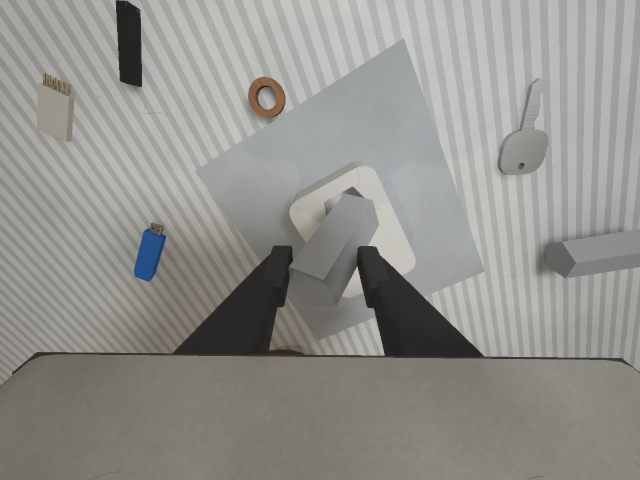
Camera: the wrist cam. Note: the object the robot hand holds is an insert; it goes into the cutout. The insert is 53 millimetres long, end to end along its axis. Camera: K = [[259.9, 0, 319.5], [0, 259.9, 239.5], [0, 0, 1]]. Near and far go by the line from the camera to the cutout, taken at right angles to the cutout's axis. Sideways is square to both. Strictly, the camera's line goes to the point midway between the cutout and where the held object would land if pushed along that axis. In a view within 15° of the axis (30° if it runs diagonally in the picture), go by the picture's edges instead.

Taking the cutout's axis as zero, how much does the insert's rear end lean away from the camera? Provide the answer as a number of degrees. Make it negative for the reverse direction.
11
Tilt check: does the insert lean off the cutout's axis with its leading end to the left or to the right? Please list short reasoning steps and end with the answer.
Leading end at (357, 212)
50 mm back along its center line: (312, 282)
If it were straight, that would be at (374, 255)
The difference has a component of 70.4 px to the left
At about 2.56 px/mm, that's 70.4 / 2.56 = 27.5 mm
Its rear end leans asin(27.5 / 50) = 33° that way, so its leading end points to the right
So: Right
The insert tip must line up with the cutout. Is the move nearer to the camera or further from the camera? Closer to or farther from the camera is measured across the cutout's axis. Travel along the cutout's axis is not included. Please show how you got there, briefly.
Leading end at (357, 212), cutout at (348, 213)
Gap along the axis ≈ 8.4 mm
Pushed straight in, it lands at (355, 208)
Its miss has a component of 1.9 px nearer to the camera
Scale that way ≈ 1.68 px/mm
Offset = 1.9 / 1.68 = 1.1 mm
So: Further
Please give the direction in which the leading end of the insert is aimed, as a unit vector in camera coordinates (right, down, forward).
[0.46, -0.65, 0.61]
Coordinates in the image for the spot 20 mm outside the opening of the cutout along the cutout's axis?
(351, 225)
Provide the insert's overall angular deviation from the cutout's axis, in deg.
35°
